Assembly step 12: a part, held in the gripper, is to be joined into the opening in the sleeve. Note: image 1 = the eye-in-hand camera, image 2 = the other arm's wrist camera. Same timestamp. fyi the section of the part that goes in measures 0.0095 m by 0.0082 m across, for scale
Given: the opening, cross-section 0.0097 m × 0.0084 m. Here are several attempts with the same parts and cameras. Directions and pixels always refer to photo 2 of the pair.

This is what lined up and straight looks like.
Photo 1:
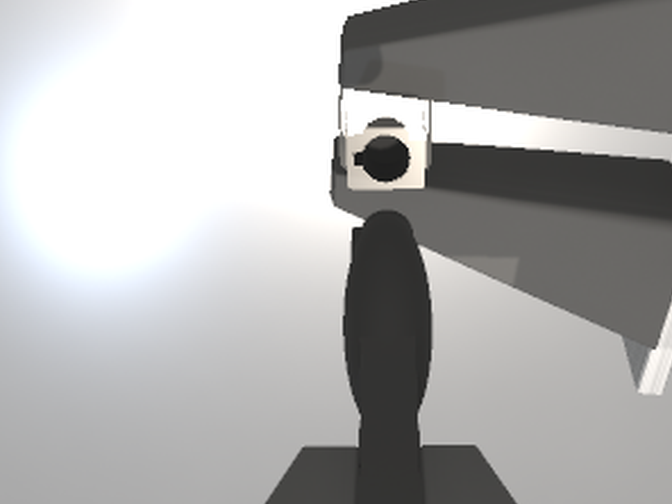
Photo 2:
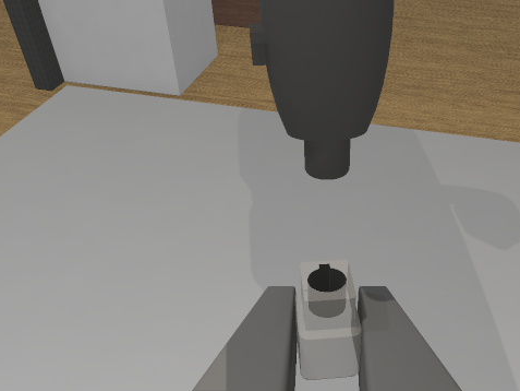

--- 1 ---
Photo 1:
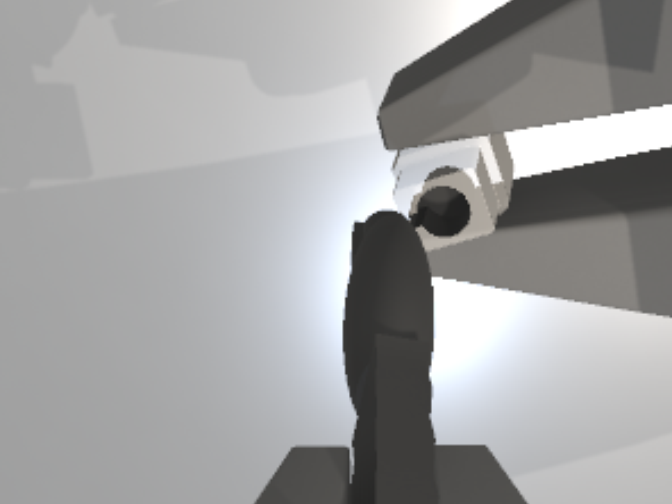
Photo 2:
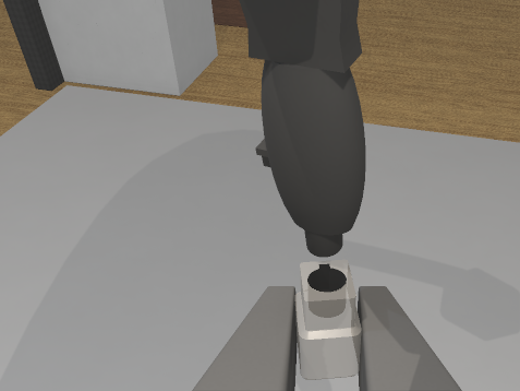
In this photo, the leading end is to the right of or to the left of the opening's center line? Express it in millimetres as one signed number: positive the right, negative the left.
0
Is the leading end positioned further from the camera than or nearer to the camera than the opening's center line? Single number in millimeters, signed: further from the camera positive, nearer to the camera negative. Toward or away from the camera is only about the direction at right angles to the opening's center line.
+9
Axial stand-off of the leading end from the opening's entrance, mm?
3 mm

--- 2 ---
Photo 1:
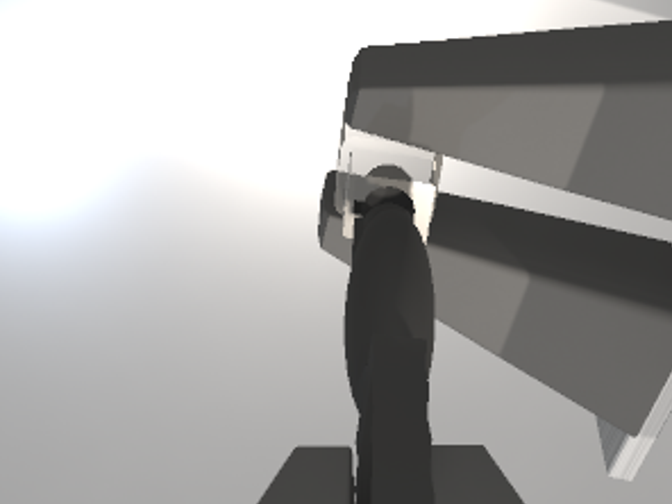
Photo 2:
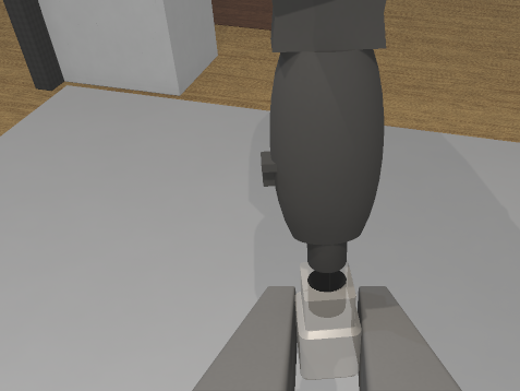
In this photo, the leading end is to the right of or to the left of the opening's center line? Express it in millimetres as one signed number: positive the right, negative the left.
0
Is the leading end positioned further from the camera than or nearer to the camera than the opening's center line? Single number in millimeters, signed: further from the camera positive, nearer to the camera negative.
0
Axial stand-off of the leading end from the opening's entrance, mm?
5 mm
